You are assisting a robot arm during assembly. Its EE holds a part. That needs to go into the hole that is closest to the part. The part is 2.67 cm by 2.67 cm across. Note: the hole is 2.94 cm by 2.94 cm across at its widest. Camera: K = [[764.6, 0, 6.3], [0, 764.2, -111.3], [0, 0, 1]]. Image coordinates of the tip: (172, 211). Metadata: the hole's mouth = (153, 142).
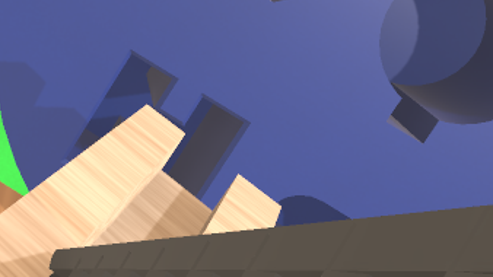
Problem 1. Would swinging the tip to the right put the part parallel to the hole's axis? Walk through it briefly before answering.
Tip at (172, 211)
10 mm back along its center line: (157, 231)
If it were straight, that would be at (178, 240)
The difference has a component of 18.9 px to the left
At about 6.15 px/mm, that's 18.9 / 6.15 = 3.1 mm
Its tail end leans asin(3.1 / 10) = 18° that way, so its tip points to the right
Final answer: no
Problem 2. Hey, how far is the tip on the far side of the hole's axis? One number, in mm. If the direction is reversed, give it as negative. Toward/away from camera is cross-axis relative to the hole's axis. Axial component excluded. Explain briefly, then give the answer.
Tip at (172, 211), hole at (153, 142)
Gap along the axis ≈ 40.0 mm
Pushed straight in, it lands at (154, 129)
Its miss has a component of 13.2 px nearer to the camera
Scale that way ≈ 4.33 px/mm
Offset = 13.2 / 4.33 = 3.0 mm
Final answer: -3.0
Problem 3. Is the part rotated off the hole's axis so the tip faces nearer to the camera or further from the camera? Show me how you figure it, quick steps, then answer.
Tip at (172, 211)
10 mm back along its center line: (157, 231)
If it were straight, that would be at (178, 240)
The difference has a component of 9.5 px nearer to the camera
At about 6.01 px/mm, that's 9.5 / 6.01 = 1.6 mm
Its tail end leans asin(1.6 / 10) = 9° that way, so its tip points further from the camera
Final answer: further
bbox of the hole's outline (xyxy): [68, 62, 241, 222]
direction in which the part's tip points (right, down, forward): [0.44, 0.05, 0.90]
